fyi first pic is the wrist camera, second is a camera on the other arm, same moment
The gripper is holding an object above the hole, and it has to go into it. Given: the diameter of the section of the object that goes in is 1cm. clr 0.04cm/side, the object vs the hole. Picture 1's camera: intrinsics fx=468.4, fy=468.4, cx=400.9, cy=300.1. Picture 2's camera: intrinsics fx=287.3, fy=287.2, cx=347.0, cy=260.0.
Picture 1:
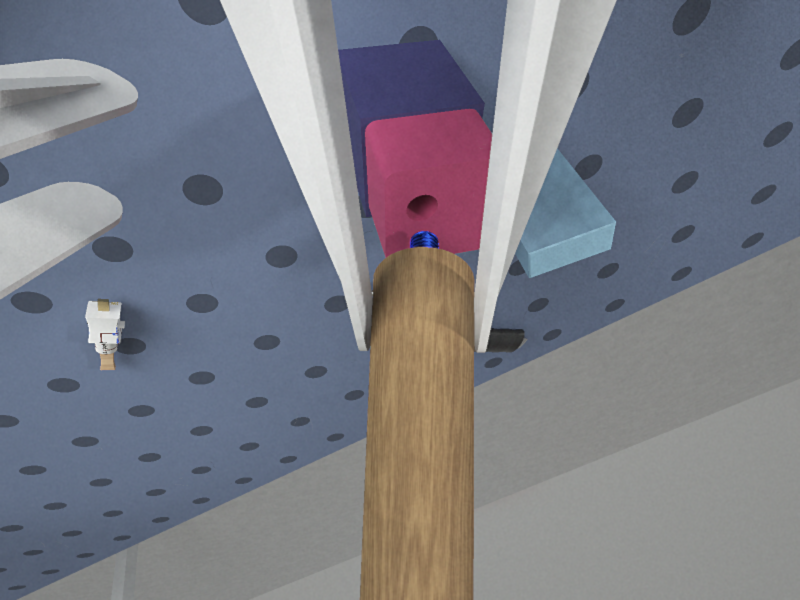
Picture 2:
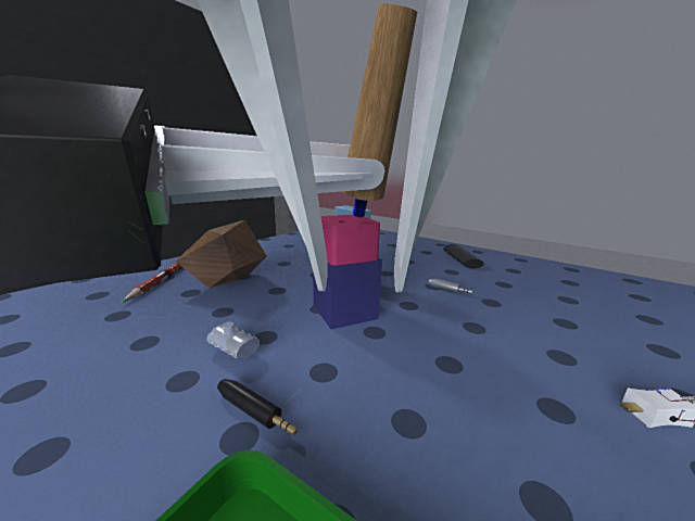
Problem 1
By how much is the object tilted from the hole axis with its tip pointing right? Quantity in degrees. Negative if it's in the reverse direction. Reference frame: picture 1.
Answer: +16.2
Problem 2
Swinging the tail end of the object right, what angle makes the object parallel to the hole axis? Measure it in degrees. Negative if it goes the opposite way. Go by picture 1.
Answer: +16.2
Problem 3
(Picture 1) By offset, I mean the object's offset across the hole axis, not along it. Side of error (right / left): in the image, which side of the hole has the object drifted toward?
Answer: Left
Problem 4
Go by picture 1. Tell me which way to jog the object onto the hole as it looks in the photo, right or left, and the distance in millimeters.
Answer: Right, 3.5 millimeters
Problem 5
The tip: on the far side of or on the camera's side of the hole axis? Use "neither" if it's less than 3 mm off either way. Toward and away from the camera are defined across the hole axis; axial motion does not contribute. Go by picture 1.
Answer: far side
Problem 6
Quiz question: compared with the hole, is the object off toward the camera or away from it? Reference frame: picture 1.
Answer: Away from it
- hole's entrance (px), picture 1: (422, 208)
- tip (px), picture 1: (424, 240)
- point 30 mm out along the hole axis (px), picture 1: (450, 273)
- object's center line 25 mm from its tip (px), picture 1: (423, 297)
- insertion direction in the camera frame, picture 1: [-0.25, -0.76, 0.60]
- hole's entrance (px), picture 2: (345, 221)
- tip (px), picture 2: (358, 215)
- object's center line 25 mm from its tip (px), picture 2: (364, 183)
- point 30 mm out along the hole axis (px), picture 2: (346, 181)
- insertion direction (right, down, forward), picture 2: [-0.03, 0.95, 0.32]
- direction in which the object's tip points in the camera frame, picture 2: [-0.15, 0.82, 0.56]
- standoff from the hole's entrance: 4.7 mm
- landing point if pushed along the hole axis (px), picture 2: (358, 221)
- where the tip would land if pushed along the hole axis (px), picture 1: (420, 231)
